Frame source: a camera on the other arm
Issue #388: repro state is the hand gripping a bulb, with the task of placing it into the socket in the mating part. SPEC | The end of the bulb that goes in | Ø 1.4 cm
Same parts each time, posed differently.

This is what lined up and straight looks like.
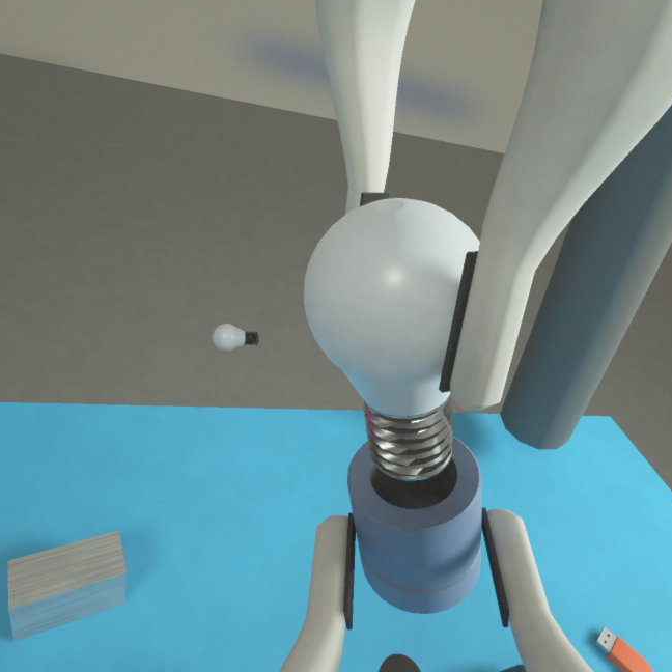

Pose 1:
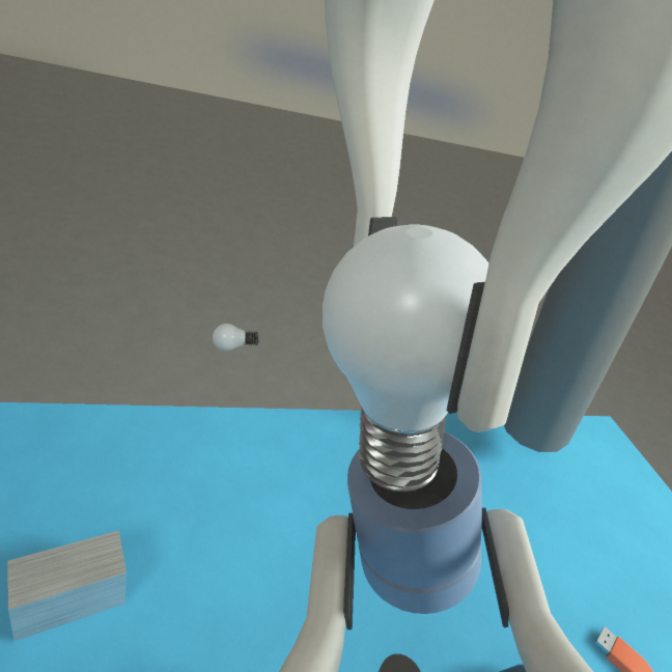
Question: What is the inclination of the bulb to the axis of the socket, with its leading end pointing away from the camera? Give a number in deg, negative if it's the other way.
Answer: 0
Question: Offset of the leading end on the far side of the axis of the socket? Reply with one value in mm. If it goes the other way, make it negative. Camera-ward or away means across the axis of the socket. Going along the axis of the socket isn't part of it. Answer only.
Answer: 2
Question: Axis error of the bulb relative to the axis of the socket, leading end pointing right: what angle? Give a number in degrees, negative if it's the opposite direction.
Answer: -8
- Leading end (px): [398, 461]
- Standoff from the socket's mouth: 1 mm

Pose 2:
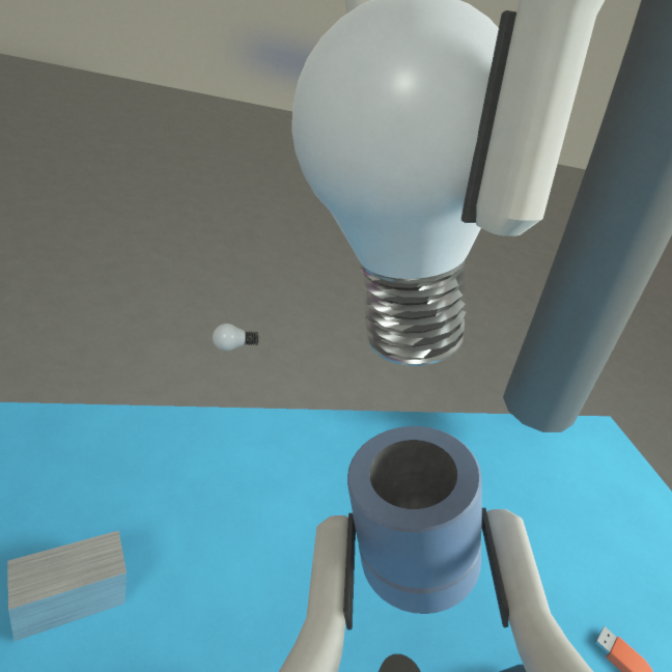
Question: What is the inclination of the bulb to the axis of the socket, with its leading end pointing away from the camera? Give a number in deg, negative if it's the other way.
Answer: 3
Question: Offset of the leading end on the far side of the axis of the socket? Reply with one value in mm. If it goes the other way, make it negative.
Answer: 0
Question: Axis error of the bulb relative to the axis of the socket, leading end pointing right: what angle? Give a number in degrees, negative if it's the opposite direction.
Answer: -1
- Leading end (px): [415, 336]
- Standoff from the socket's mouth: 28 mm

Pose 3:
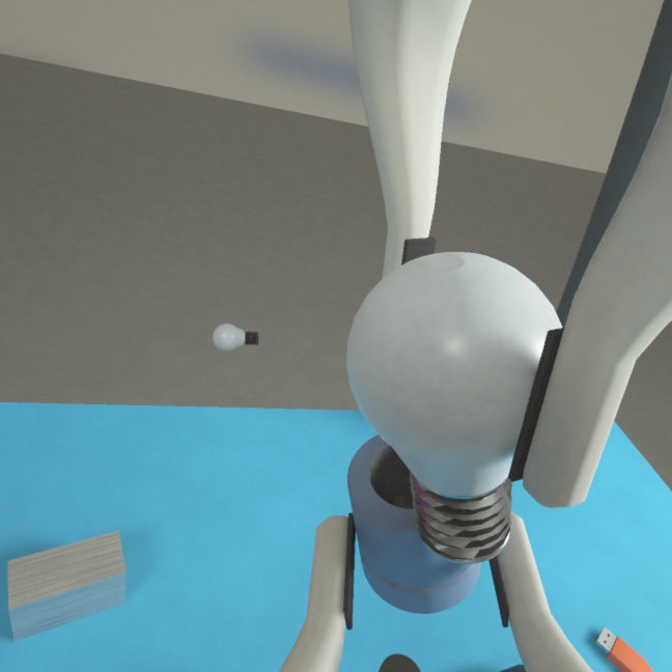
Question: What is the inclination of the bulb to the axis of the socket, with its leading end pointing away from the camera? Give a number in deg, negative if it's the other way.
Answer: -2
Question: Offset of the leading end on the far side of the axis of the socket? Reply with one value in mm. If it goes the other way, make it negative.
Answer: -11
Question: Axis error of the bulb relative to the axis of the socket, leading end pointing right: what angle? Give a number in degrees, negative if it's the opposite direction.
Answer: 1
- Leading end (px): [462, 524]
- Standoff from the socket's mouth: 2 mm

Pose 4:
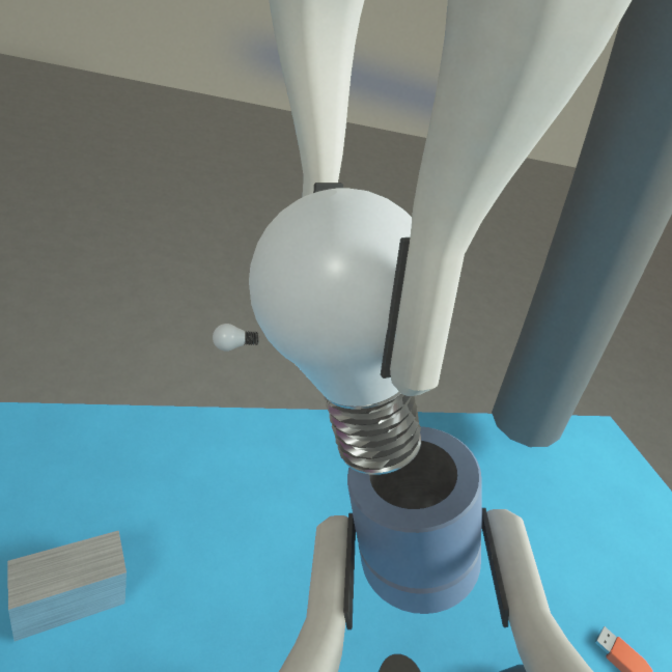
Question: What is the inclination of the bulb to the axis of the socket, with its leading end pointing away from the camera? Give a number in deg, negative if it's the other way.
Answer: -3
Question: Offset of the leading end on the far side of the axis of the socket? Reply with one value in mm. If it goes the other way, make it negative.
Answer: 0
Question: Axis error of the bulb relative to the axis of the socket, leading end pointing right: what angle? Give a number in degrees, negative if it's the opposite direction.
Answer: 5
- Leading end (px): [380, 444]
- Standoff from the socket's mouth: 7 mm

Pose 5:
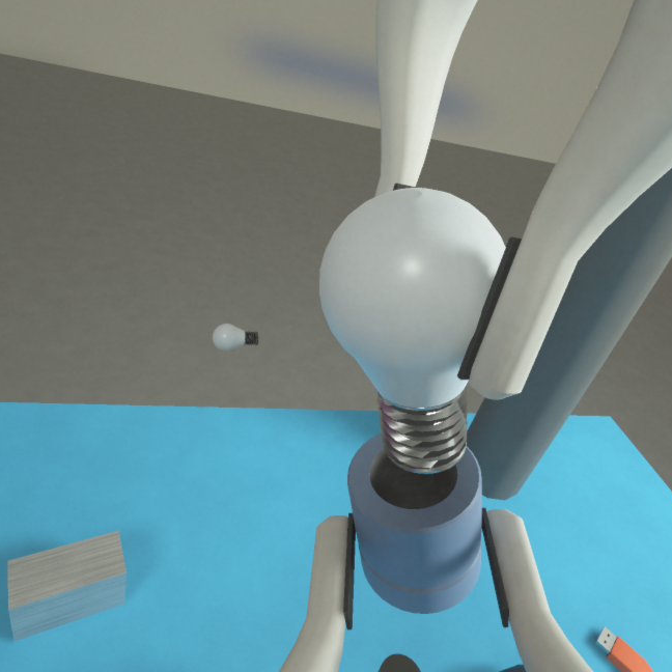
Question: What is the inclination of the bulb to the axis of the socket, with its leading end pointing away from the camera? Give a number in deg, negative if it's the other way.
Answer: 0
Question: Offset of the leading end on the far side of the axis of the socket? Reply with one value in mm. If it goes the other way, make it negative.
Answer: 0
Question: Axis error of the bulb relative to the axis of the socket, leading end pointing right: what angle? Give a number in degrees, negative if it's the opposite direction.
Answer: 0
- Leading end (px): [424, 443]
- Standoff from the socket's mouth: 6 mm

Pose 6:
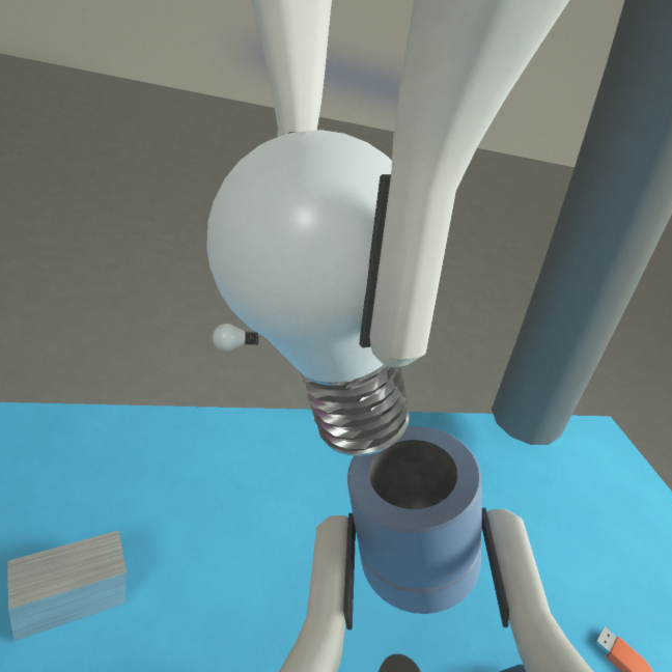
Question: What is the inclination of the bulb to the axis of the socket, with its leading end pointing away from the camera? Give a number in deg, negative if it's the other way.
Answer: 1
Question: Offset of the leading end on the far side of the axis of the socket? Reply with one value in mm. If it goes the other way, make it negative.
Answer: -4
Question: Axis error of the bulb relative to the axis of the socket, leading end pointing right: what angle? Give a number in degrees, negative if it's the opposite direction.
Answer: 5
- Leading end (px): [364, 422]
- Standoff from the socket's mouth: 17 mm

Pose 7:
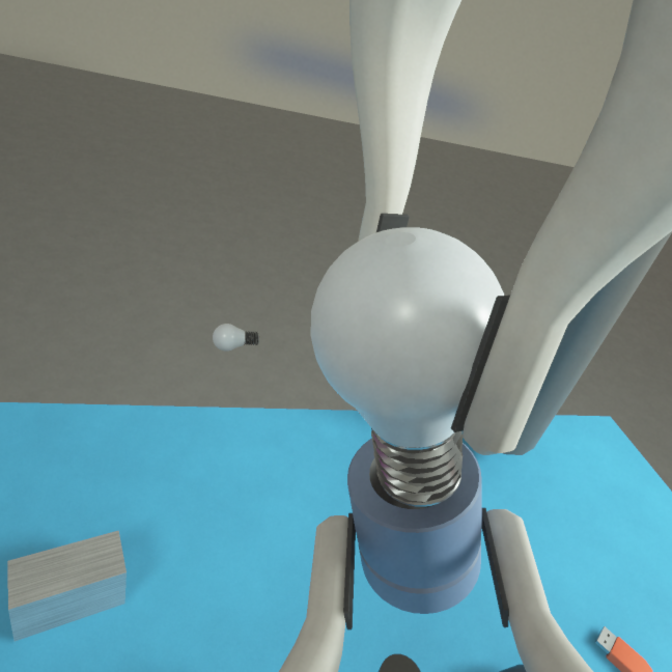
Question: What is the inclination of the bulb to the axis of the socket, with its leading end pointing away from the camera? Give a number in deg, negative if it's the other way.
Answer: 3
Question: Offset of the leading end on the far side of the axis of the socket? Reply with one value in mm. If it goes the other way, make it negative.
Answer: -3
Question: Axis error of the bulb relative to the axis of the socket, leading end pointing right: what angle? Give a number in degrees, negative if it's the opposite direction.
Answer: 0
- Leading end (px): [419, 472]
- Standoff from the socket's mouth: 3 mm
